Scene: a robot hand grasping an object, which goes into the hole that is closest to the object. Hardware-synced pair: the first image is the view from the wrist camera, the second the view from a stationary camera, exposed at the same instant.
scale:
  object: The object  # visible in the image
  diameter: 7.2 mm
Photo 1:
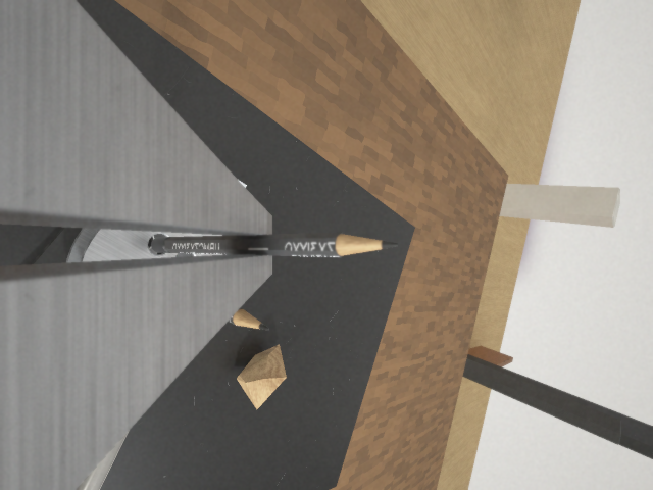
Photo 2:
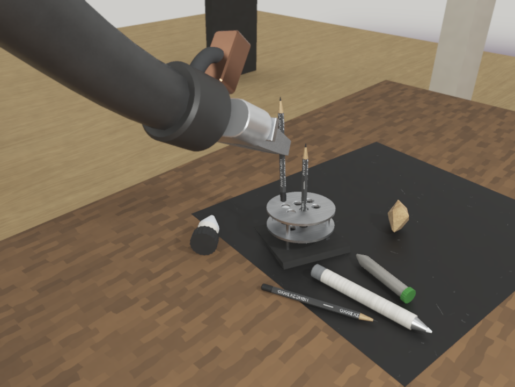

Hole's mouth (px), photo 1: (160, 244)
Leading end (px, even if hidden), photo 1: (157, 244)
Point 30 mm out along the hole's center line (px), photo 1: (189, 251)
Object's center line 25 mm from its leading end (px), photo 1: (188, 244)
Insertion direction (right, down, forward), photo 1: [-0.75, -0.10, 0.65]
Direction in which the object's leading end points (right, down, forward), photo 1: [-0.81, 0.00, 0.58]
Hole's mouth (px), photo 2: (285, 205)
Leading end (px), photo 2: (283, 201)
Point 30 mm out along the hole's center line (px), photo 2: (285, 182)
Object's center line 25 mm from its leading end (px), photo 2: (282, 180)
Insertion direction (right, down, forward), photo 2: [0.02, 0.90, 0.44]
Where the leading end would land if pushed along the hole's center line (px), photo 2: (283, 207)
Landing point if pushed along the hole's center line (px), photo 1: (151, 243)
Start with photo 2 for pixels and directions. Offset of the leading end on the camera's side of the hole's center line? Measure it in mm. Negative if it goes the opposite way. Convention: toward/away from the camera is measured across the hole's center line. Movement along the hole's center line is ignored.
3
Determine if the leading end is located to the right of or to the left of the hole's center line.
Left
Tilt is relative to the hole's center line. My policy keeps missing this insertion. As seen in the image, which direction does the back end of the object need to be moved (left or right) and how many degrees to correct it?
Right, 2 degrees
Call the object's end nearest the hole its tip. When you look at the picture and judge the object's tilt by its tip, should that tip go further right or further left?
The tip should go further left.
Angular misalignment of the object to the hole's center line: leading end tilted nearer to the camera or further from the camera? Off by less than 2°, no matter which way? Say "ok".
Nearer
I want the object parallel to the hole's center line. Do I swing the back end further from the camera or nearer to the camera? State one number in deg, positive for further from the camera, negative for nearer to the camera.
-7
